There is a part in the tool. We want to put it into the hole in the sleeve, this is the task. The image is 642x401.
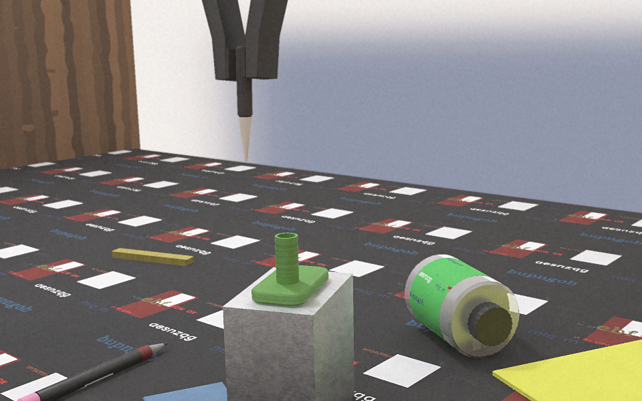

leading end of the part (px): (246, 161)
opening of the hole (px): (286, 235)
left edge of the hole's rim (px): (277, 235)
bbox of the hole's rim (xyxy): [277, 233, 295, 237]
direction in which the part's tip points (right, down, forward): [0.00, 0.98, 0.22]
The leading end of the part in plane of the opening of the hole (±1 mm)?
no
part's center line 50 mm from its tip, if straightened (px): (242, 65)
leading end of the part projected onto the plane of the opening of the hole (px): (249, 246)
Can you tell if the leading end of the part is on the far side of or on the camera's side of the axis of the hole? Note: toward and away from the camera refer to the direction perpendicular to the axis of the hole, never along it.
camera's side
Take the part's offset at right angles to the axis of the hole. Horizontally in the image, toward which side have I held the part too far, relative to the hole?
The left.
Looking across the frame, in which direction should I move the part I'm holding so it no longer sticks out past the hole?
To the right.
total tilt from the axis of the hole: 1 degree
